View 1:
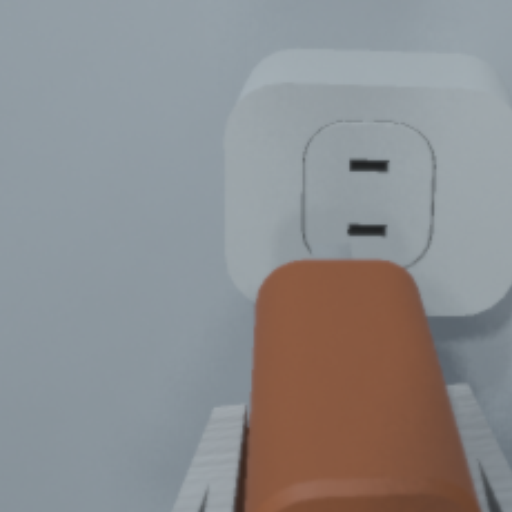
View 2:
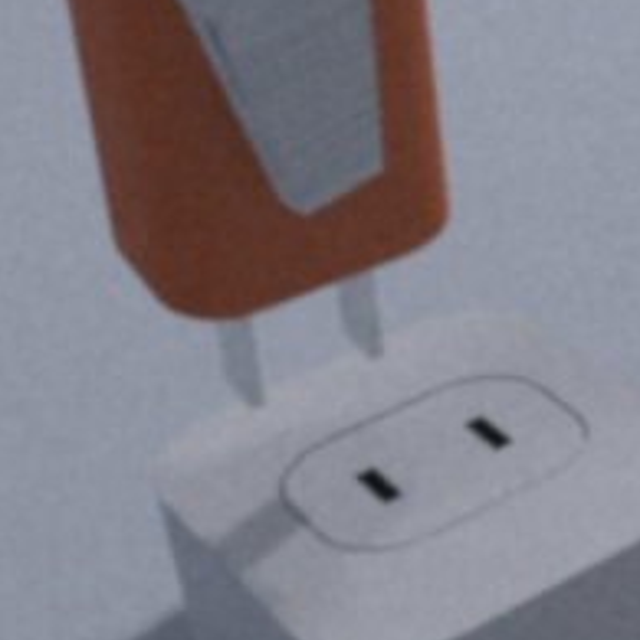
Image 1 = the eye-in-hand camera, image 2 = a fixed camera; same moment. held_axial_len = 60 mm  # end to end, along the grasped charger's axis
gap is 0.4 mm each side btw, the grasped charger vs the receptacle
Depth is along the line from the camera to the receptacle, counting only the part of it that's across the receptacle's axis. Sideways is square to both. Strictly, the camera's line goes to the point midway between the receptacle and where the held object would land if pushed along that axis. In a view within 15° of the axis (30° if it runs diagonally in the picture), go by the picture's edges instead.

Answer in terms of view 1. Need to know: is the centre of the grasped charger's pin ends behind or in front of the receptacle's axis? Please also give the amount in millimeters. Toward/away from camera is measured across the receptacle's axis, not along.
9 mm behind
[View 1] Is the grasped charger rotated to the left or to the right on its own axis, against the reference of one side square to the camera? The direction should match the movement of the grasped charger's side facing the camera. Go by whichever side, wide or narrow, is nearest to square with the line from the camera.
right
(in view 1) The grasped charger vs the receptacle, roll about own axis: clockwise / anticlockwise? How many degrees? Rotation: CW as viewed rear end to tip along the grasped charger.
2° clockwise
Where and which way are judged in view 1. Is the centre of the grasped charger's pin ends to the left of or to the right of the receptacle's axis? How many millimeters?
5 mm left
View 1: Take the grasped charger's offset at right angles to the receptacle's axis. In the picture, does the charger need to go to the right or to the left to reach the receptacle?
It needs to go to the right.
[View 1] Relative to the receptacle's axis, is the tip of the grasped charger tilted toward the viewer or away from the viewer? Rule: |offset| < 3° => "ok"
ok
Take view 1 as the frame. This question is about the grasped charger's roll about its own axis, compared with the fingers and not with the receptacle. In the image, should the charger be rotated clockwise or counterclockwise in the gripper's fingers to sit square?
counterclockwise
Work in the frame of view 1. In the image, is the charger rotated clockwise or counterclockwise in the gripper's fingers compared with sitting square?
clockwise
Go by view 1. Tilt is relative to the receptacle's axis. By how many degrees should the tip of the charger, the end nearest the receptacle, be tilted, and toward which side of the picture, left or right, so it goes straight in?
7° to the right
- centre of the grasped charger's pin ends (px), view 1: (329, 281)
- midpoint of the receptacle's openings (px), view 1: (368, 198)
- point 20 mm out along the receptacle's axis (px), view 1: (364, 257)
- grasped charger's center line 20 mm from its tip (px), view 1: (336, 357)
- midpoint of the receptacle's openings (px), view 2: (434, 458)
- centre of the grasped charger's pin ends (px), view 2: (305, 369)
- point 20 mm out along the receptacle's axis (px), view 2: (400, 294)
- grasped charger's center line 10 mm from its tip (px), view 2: (293, 290)
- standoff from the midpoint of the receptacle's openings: 13 mm
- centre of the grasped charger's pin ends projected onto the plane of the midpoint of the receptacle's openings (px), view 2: (328, 472)
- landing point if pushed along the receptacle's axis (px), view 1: (333, 242)
